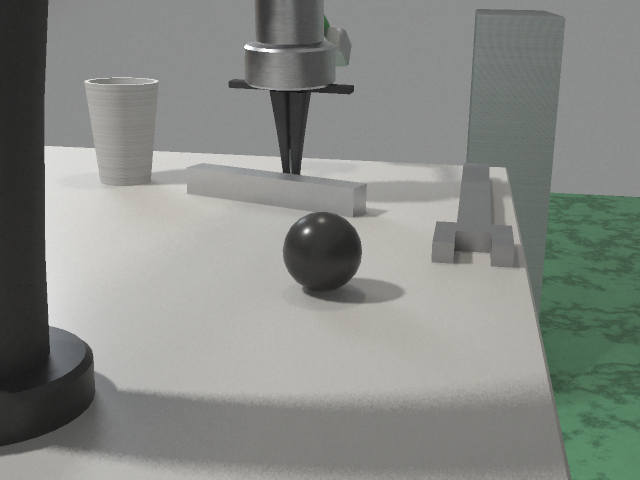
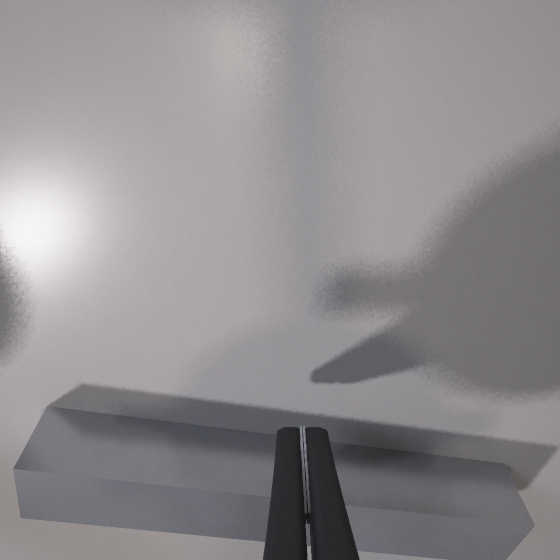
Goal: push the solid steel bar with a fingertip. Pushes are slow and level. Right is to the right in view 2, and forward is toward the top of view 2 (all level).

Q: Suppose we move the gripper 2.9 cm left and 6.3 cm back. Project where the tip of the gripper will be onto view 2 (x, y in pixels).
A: (217, 549)

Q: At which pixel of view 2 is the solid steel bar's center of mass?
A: (282, 488)

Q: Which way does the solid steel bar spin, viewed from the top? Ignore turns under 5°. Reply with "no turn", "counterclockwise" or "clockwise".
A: counterclockwise
